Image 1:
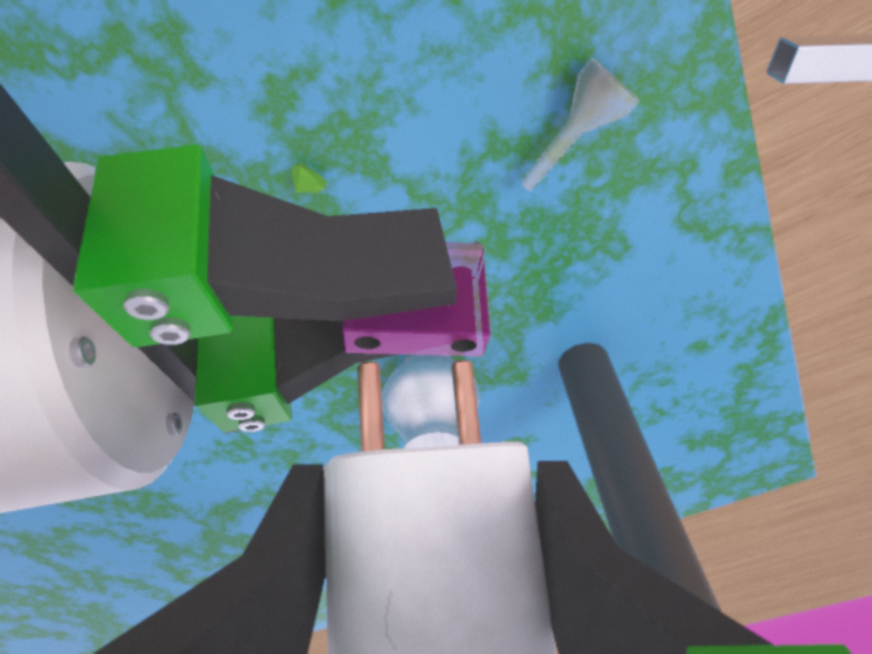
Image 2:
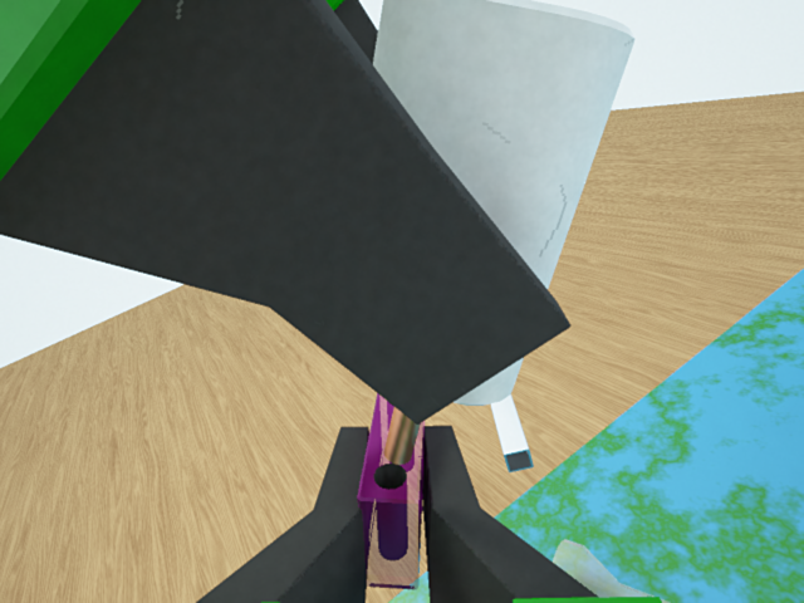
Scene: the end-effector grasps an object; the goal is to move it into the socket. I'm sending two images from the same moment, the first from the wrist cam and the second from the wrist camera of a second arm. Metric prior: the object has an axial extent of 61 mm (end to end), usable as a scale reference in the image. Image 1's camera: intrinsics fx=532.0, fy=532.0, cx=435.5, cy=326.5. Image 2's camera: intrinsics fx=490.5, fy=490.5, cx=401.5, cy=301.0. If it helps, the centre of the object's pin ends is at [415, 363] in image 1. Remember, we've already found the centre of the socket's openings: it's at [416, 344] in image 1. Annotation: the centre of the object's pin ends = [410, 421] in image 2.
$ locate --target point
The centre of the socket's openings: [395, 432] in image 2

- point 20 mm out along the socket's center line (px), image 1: [416, 443]
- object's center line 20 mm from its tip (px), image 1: [424, 466]
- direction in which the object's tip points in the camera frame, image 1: [-0.09, -0.94, 0.31]
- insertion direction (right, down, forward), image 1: [-0.02, -0.86, 0.51]
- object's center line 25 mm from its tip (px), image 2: [444, 290]
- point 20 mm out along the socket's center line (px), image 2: [393, 336]
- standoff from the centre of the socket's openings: 2.8 mm
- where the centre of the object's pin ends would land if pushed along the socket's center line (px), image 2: [410, 432]
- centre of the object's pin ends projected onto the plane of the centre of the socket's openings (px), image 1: [415, 350]
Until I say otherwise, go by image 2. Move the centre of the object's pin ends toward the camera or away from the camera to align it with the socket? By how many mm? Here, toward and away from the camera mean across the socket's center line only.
0.1 mm away
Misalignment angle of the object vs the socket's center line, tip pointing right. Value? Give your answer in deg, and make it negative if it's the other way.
-12.2
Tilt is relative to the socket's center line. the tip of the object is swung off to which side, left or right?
left
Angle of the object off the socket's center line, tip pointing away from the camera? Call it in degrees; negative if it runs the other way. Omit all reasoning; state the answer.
-4.2
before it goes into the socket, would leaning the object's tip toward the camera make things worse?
yes
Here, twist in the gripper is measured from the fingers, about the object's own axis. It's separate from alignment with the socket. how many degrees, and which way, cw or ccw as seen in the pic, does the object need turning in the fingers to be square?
15.6° ccw
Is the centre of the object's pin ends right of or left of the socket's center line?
right
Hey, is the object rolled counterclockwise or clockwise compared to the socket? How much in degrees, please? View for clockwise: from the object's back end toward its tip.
9.9 deg clockwise
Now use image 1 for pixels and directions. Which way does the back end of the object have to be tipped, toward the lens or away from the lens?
Toward the lens
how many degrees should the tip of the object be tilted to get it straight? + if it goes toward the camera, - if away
-12.1°
